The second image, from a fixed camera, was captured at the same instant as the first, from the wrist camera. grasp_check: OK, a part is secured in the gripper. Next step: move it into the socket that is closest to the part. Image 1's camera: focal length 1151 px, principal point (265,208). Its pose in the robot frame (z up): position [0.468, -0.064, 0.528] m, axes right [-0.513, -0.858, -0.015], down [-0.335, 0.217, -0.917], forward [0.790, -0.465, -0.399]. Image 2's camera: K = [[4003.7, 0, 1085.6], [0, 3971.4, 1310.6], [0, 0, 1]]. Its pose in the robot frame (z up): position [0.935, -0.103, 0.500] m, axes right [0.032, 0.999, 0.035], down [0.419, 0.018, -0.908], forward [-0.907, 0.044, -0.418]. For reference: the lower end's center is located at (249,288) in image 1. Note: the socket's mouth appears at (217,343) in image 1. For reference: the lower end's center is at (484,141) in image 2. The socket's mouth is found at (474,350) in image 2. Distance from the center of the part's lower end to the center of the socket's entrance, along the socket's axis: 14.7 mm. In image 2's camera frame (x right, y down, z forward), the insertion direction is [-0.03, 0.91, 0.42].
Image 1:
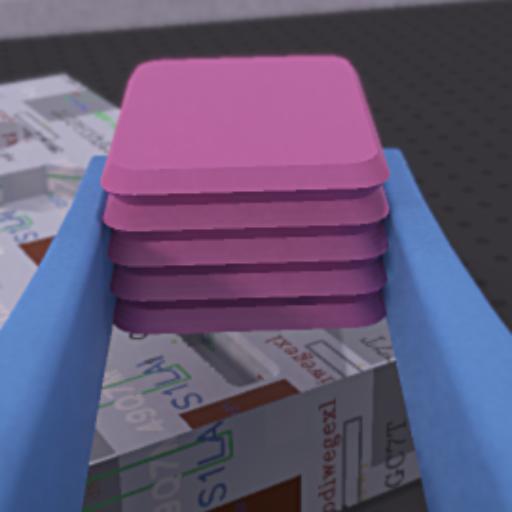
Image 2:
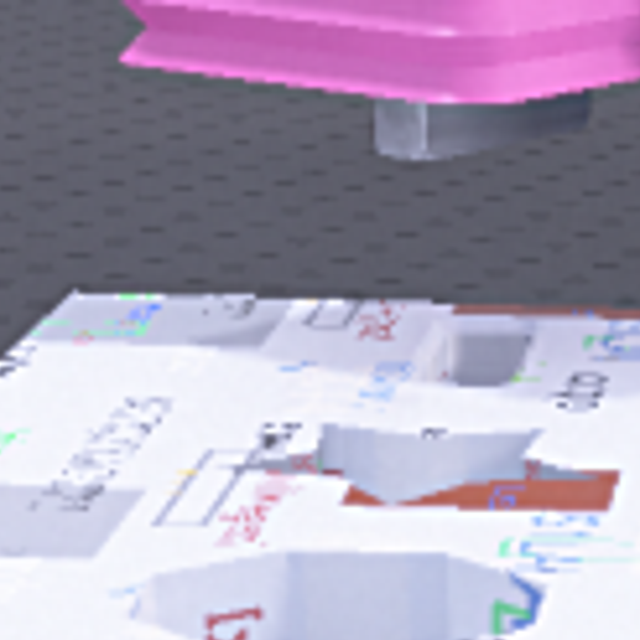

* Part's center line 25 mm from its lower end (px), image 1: (244,128)
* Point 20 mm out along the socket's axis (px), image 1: (213,230)
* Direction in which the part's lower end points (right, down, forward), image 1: [0.02, 0.92, 0.40]
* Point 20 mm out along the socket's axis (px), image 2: (467,92)
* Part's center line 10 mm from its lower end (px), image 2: (481,12)
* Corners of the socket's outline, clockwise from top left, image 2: (447,319), (533,322), (503,384), (410,381)
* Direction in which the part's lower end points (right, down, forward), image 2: [-0.04, 0.91, 0.42]
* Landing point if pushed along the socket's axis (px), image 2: (489,324)
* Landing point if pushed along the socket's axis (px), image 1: (251,373)
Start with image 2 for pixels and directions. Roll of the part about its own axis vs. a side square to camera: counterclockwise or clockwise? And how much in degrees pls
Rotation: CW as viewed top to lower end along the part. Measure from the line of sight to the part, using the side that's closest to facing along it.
Clockwise, 36°
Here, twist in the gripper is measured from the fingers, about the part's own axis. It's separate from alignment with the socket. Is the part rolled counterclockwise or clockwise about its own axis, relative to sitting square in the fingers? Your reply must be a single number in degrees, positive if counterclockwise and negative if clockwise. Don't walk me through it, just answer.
0
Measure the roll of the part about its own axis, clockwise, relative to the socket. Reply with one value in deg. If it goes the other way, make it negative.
30
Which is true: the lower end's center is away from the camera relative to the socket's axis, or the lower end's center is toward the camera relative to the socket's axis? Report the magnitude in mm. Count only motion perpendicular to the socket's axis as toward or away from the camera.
Away, 10.8 mm
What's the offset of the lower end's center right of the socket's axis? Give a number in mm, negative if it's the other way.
1.2
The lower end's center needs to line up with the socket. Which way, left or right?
Left
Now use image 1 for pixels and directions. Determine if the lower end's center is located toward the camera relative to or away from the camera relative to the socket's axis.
Toward
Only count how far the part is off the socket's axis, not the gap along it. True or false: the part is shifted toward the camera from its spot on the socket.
True
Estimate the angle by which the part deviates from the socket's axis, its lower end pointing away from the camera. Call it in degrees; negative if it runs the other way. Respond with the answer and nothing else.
0
